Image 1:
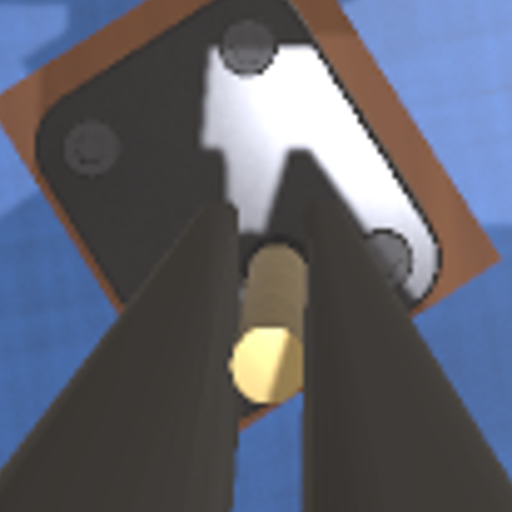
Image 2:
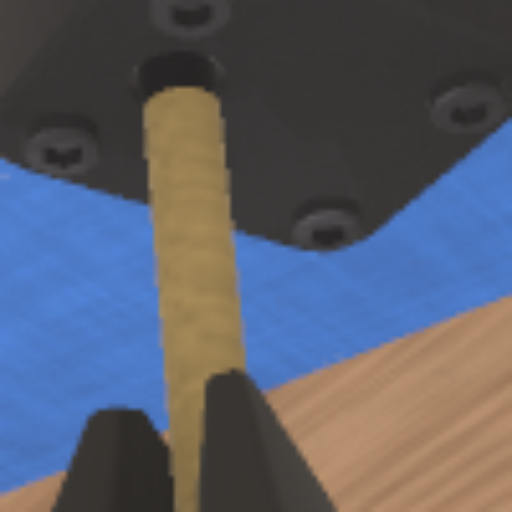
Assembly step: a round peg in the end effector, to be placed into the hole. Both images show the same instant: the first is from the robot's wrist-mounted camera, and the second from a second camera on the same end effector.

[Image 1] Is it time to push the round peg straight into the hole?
Yes. It's lined up and straight, so guide it straight in.
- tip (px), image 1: [277, 274]
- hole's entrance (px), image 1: [278, 271]
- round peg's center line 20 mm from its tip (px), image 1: [273, 313]
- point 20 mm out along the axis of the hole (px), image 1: [275, 310]
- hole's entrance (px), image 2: [177, 83]
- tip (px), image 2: [182, 111]
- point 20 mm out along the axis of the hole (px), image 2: [200, 334]
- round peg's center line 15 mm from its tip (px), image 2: [199, 298]
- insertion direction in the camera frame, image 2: [-0.09, -0.90, 0.42]
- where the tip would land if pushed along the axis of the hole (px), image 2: [179, 84]
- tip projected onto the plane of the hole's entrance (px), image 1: [277, 270]
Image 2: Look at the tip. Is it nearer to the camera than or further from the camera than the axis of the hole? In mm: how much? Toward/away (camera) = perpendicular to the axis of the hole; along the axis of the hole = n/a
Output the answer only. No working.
further, 0.1 mm
